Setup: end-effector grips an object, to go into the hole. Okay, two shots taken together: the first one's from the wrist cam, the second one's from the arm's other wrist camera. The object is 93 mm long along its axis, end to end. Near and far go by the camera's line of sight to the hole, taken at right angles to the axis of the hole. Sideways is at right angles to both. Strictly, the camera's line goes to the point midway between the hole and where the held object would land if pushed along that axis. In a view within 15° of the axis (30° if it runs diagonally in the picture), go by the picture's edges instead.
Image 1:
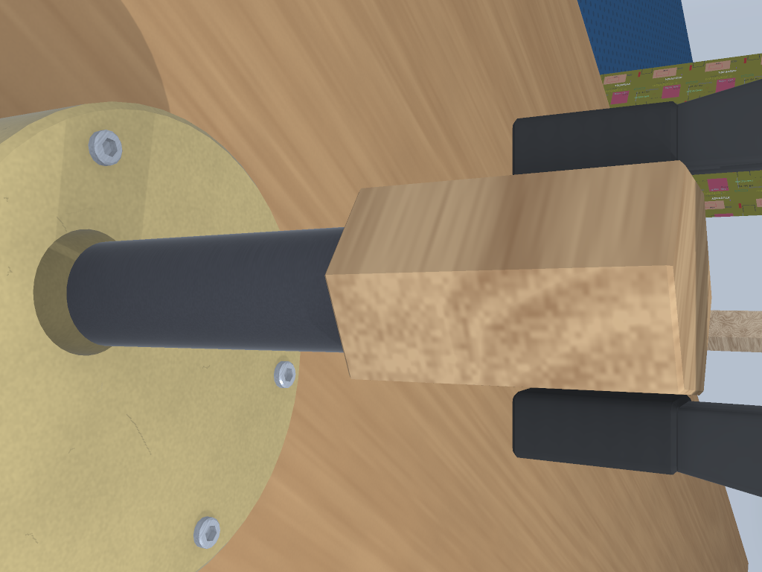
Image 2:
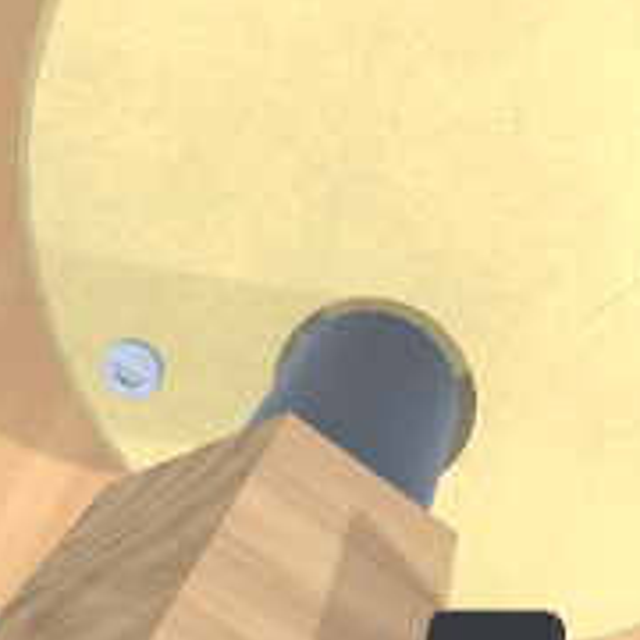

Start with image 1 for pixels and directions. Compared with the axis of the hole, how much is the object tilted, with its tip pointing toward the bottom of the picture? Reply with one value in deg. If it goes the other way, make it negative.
1
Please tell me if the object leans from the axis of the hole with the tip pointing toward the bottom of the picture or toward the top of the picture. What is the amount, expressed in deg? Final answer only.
Down, 1°
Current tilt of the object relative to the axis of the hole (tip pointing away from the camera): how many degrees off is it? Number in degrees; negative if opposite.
-1
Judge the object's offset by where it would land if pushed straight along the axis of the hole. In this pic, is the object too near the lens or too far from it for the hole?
Too far
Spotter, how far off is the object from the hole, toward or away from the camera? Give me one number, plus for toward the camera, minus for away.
-1 mm
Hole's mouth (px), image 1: (88, 292)
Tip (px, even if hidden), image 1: (101, 293)
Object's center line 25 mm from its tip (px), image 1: (217, 291)
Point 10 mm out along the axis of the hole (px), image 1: (131, 292)
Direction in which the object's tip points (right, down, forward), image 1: [-0.87, 0.02, 0.49]
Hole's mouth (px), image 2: (374, 399)
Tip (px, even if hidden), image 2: (375, 390)
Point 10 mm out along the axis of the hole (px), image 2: (363, 430)
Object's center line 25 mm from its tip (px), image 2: (338, 470)
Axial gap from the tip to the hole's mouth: 1 mm
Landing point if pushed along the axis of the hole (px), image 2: (376, 386)
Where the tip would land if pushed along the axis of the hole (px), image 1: (95, 293)
